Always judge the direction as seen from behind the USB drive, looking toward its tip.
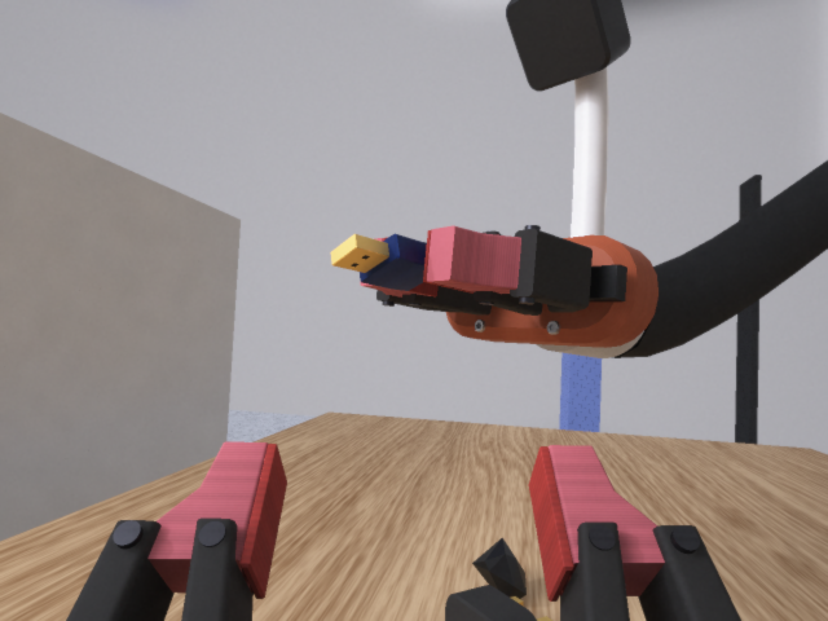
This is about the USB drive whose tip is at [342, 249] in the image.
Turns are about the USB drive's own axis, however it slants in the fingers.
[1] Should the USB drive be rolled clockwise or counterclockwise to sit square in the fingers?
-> Counterclockwise
